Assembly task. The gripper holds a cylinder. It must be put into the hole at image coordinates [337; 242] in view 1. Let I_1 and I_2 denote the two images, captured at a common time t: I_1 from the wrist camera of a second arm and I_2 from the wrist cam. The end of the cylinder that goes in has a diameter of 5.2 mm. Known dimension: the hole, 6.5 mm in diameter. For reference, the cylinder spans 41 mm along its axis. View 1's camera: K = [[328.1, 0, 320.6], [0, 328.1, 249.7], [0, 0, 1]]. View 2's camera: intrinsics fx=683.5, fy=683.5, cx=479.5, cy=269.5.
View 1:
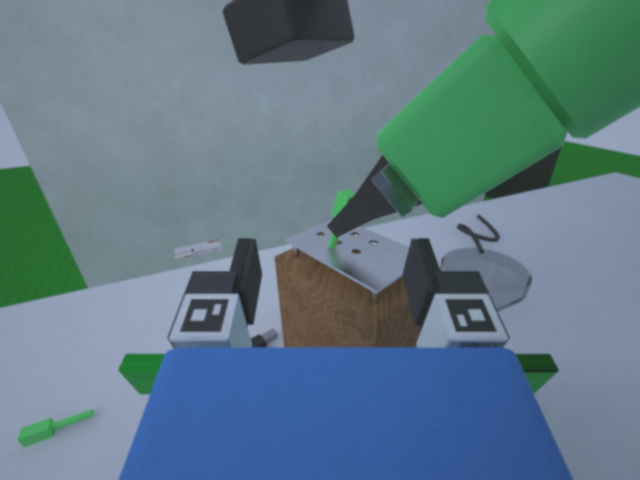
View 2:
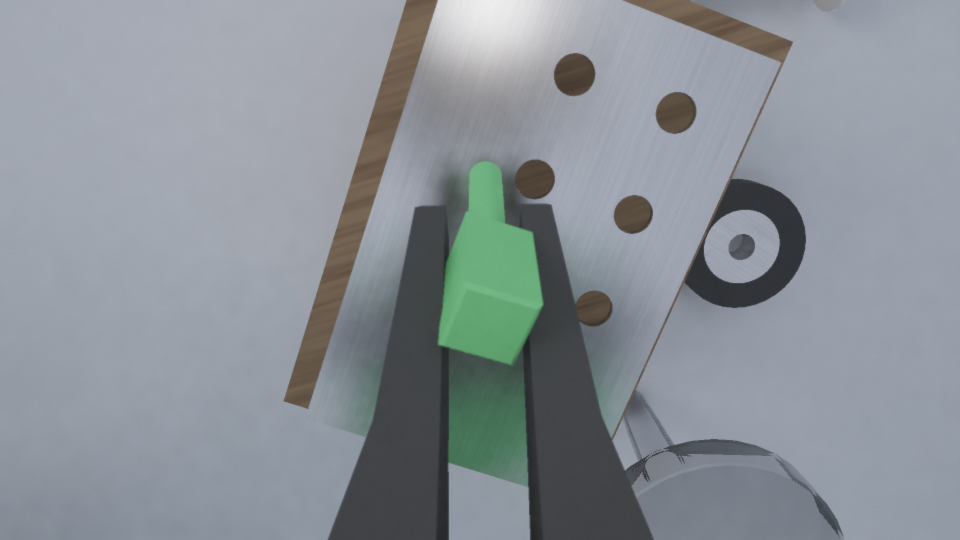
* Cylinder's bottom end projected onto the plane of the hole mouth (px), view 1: (331, 247)
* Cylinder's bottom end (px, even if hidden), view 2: (485, 175)

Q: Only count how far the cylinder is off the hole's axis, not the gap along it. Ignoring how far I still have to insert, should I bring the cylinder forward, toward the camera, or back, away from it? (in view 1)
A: I should bring it back.

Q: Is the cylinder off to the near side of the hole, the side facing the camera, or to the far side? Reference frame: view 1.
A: near
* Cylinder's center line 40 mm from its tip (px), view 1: (347, 195)
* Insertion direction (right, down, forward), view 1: [0.02, 0.86, 0.51]
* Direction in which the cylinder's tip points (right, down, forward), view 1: [-0.22, 0.76, 0.61]
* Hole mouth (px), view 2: (535, 179)

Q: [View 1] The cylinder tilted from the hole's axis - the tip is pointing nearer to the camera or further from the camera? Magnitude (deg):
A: Further, 7°

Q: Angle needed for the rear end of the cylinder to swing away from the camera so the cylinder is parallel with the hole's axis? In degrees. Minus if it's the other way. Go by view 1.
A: +7
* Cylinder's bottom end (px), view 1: (331, 246)
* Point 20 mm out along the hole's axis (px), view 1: (337, 216)
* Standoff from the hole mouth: 1 mm
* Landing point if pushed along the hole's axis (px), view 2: (485, 174)
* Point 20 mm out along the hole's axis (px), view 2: (548, 200)

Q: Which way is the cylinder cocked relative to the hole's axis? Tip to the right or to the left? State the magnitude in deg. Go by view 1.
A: Left, 14°

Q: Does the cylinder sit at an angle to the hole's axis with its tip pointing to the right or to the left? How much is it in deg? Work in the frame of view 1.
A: Left, 14°
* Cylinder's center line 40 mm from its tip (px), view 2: (489, 320)

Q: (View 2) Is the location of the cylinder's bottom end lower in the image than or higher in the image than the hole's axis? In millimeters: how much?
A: Higher, 1 mm

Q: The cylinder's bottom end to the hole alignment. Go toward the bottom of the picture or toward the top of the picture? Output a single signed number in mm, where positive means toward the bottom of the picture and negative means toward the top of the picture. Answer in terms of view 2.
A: +1
